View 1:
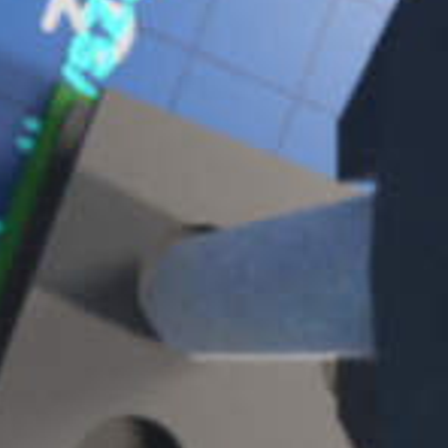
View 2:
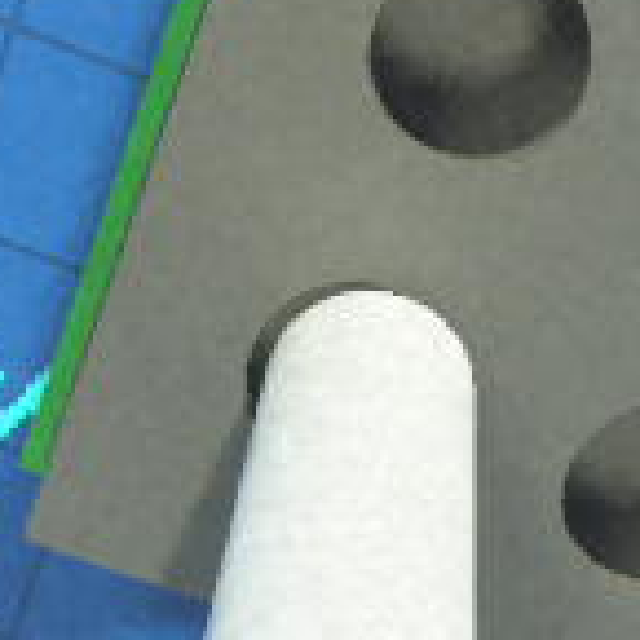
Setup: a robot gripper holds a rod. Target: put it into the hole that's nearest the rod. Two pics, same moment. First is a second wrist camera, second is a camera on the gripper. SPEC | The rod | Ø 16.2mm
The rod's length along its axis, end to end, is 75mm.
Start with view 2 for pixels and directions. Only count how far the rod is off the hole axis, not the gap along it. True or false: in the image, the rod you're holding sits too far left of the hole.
False

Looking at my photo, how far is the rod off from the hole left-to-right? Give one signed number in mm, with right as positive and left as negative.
+1.4 mm

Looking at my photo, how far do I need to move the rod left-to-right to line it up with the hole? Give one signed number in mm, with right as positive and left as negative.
-1.4 mm

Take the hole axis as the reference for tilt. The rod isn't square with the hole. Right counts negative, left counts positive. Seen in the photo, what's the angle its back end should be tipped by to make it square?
-3°

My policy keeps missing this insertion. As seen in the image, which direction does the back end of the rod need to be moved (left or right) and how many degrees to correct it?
Right, 3 degrees

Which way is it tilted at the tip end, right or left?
right
